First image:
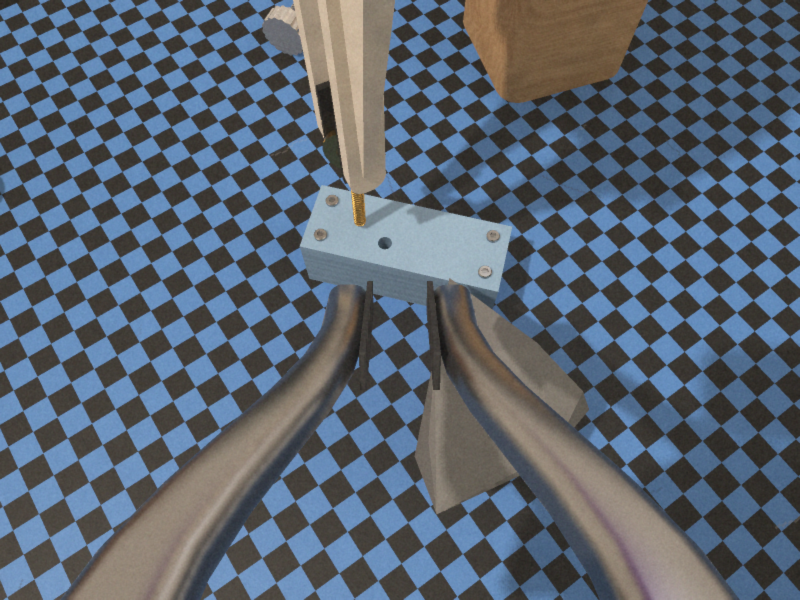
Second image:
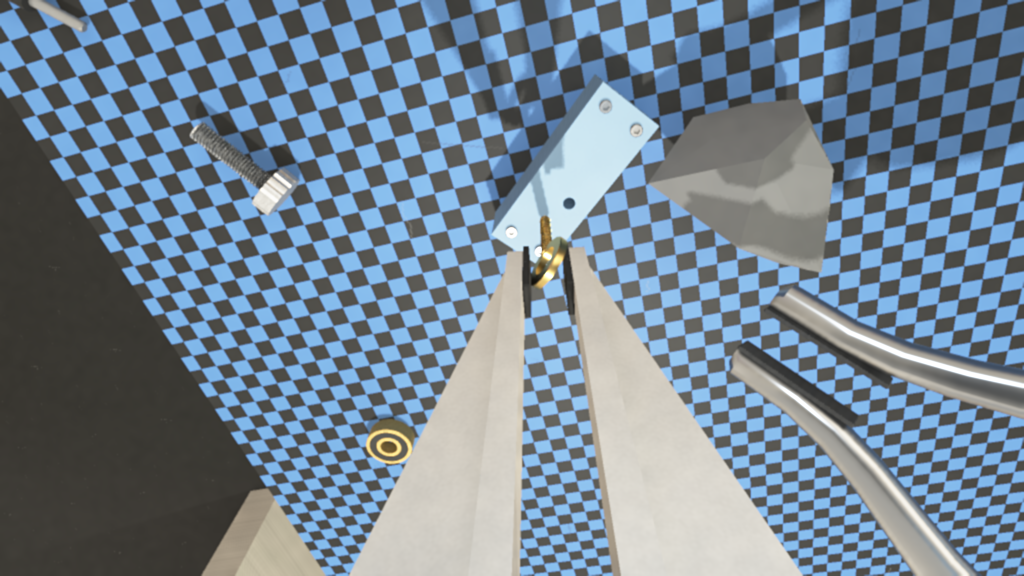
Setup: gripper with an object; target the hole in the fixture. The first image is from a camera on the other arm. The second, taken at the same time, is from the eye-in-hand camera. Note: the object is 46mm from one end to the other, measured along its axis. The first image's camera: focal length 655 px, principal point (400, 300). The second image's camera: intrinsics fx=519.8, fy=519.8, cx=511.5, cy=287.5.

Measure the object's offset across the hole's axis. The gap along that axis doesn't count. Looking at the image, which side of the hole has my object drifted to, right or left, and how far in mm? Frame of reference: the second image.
Left, 9.5 mm

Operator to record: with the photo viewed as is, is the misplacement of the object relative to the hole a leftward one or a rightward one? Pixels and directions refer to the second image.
Leftward

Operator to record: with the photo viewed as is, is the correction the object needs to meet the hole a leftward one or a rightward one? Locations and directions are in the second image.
Rightward

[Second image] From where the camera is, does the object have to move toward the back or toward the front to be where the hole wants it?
front
